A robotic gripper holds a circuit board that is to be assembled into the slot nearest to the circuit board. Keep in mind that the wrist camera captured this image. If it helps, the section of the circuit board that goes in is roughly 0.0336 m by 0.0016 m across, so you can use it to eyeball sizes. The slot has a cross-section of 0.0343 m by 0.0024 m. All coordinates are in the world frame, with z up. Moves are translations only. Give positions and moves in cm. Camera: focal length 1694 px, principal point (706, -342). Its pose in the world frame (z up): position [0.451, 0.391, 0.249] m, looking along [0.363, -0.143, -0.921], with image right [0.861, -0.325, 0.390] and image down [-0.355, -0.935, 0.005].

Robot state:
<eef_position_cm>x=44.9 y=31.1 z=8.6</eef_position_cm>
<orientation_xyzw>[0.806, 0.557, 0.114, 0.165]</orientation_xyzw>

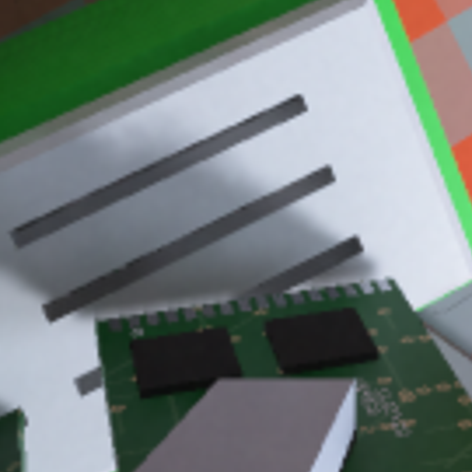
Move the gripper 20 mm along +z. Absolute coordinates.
x=44.9 y=31.1 z=10.6
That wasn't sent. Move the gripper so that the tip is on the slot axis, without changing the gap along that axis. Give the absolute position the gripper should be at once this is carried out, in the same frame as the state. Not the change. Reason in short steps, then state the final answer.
Now at x=44.9 y=31.1 z=8.6
Move by x=-0.3 y=-0.1 z=0.0
x: 44.9 - 0.3 = 44.6
y: 31.1 - 0.1 = 31.0
z: 8.6 + 0.0 = 8.6
Final answer: x=44.6 y=31.0 z=8.6
